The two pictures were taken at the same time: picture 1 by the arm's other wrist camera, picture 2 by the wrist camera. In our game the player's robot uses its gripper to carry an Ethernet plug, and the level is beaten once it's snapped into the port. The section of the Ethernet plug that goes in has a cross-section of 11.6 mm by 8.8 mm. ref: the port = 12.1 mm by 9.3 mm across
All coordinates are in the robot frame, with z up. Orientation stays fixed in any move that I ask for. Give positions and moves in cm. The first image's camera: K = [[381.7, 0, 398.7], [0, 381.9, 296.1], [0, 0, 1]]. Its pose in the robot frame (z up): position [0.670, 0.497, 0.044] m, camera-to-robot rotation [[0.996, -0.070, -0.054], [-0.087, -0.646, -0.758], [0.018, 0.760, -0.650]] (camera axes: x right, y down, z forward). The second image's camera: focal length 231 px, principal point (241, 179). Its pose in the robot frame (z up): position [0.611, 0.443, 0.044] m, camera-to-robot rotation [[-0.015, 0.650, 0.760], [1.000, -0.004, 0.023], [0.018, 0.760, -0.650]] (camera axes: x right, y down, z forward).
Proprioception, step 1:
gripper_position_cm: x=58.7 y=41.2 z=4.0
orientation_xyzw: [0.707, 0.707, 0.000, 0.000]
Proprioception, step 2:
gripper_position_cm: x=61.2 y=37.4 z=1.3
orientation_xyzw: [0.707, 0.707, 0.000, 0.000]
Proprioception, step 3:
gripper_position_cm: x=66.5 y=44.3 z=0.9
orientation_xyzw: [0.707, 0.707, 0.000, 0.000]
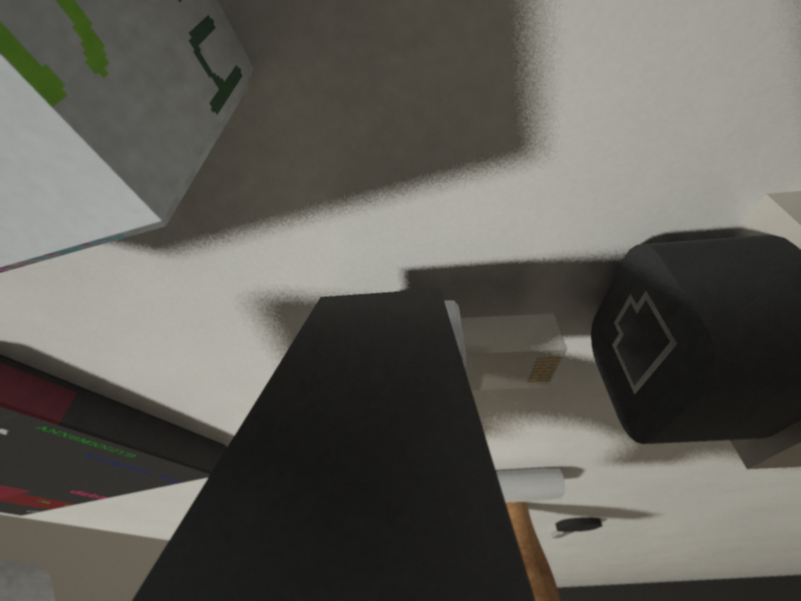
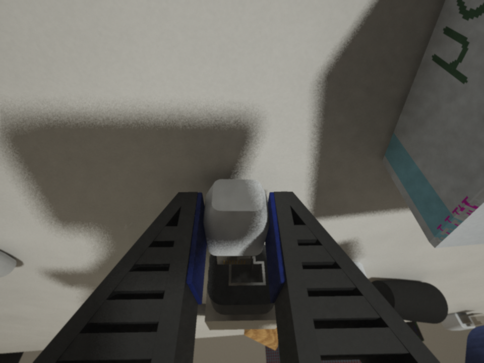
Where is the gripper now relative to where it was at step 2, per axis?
x=5.3 y=6.9 z=-0.4
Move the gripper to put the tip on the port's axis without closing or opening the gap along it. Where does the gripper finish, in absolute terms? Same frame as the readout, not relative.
x=66.5 y=44.8 z=1.2
